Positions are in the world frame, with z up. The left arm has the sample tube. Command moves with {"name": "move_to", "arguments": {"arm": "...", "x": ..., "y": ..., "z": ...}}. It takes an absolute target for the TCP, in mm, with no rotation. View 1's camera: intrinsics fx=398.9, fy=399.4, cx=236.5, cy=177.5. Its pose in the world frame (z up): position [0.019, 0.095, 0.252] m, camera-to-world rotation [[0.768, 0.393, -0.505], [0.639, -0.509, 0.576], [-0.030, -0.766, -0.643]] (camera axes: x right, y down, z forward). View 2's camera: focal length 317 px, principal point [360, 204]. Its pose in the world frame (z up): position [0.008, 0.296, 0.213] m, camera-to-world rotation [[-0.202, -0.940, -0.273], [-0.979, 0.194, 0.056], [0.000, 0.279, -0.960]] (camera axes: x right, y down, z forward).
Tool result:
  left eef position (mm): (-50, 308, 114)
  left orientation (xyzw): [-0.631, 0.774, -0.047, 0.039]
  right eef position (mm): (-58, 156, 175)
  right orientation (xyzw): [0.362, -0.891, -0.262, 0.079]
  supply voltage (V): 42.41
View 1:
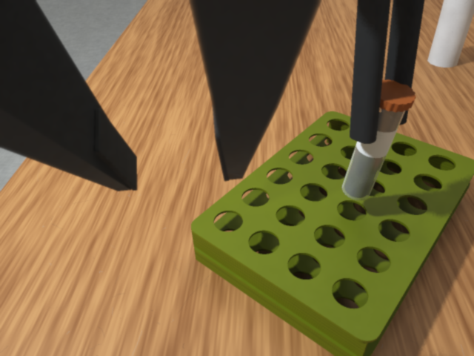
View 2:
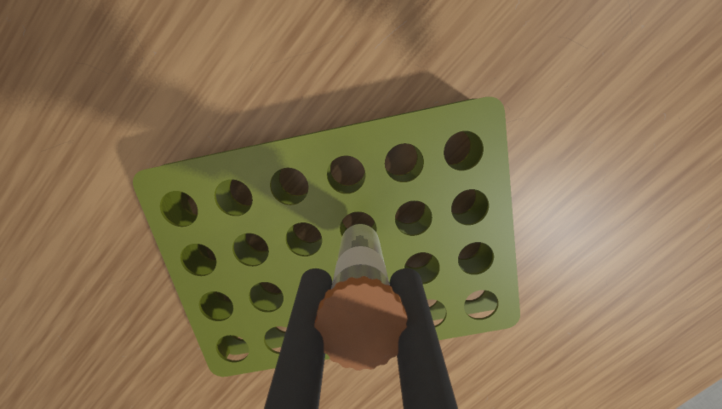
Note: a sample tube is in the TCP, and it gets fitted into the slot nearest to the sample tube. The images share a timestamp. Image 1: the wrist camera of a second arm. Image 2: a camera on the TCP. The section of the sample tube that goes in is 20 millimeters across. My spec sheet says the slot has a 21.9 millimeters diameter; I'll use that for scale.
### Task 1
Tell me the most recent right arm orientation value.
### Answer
[0.362, -0.891, -0.262, 0.079]

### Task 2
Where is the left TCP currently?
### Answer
(-50, 308, 114)

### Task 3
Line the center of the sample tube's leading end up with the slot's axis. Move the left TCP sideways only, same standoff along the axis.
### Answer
{"name": "move_to", "arguments": {"arm": "left", "x": -50, "y": 309, "z": 114}}

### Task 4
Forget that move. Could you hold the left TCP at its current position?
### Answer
{"name": "move_to", "arguments": {"arm": "left", "x": -50, "y": 308, "z": 114}}
